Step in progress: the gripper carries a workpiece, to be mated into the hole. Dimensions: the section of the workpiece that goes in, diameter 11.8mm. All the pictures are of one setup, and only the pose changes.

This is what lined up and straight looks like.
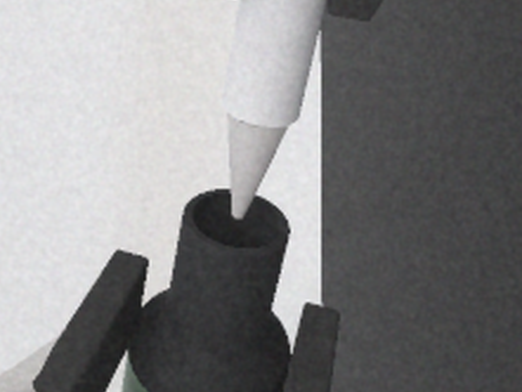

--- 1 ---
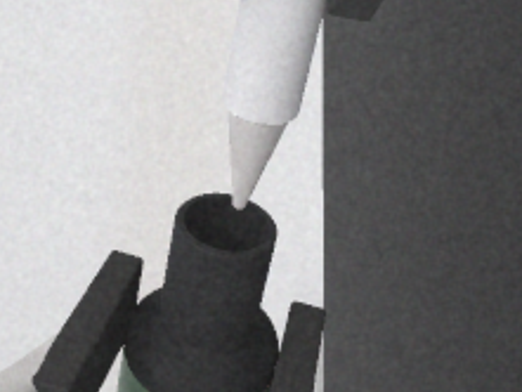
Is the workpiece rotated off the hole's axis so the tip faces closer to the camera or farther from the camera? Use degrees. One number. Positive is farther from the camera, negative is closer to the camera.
3
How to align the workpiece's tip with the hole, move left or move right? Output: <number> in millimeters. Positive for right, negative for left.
-2
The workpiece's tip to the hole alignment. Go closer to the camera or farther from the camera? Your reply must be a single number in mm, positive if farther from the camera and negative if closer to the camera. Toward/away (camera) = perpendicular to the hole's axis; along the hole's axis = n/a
2
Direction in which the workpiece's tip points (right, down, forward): [-0.17, 0.88, 0.44]

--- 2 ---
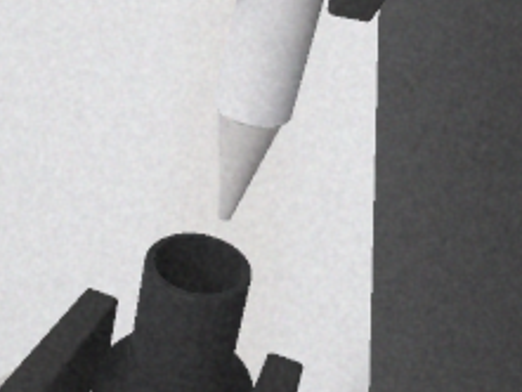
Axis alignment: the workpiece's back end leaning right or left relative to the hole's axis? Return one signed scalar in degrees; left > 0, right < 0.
-2
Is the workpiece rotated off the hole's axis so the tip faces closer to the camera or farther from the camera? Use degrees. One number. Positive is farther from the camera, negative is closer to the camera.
0
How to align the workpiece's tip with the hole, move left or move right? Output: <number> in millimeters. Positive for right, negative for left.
-3
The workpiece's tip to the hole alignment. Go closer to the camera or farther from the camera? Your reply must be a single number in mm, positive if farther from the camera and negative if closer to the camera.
0
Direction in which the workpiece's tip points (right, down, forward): [-0.22, 0.91, 0.35]

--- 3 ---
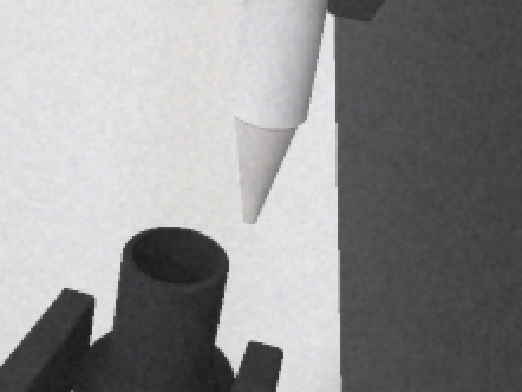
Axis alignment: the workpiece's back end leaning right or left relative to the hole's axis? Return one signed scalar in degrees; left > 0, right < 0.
1
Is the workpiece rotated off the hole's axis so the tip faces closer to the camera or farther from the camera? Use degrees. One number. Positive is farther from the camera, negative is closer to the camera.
2
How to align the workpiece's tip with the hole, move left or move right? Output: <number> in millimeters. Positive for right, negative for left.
-12
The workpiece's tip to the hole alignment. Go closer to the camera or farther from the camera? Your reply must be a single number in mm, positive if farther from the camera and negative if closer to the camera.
0
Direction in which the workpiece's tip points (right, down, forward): [-0.14, 0.92, 0.35]

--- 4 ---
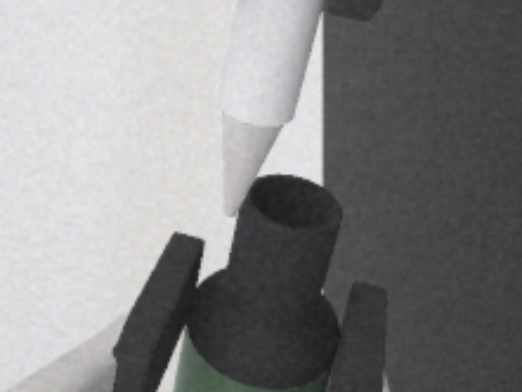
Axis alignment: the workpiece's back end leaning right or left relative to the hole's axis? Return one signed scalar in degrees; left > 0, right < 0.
-2
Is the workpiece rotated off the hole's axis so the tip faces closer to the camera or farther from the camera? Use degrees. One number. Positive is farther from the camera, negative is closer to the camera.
0
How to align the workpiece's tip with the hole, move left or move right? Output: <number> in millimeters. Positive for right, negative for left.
11
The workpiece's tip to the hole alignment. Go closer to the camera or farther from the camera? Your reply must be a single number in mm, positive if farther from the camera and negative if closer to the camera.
11
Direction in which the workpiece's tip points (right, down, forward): [-0.21, 0.90, 0.38]

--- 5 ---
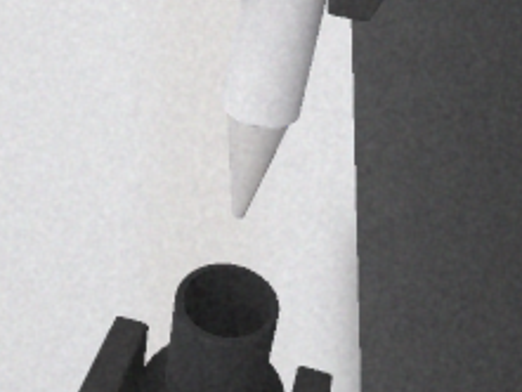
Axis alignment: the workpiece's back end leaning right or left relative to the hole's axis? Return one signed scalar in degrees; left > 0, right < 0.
-2
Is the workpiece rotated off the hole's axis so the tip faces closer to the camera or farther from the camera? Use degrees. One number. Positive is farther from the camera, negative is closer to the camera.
-7
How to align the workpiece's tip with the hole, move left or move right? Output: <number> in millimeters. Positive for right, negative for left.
1
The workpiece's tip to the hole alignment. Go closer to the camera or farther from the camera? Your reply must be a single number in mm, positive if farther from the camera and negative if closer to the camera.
-4
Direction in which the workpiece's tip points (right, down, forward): [-0.18, 0.91, 0.38]

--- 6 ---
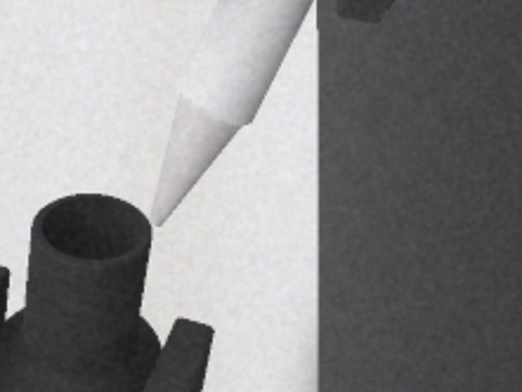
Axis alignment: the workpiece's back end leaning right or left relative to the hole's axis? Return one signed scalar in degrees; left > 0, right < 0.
-17
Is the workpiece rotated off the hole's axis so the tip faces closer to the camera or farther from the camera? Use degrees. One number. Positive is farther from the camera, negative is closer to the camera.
-13
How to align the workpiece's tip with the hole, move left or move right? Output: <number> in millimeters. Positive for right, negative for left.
-10
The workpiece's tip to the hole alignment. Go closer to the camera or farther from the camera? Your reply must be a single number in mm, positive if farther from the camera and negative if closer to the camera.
1
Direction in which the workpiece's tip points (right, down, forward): [-0.44, 0.89, 0.12]

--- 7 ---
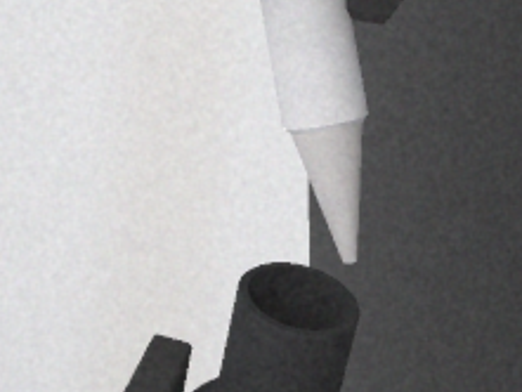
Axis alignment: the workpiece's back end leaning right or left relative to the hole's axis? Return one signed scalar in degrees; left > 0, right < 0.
23
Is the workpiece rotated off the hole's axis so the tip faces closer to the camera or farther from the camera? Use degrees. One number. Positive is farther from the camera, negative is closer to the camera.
-13
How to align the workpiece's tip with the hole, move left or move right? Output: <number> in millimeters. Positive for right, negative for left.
-7
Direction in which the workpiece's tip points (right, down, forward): [0.17, 0.98, -0.01]
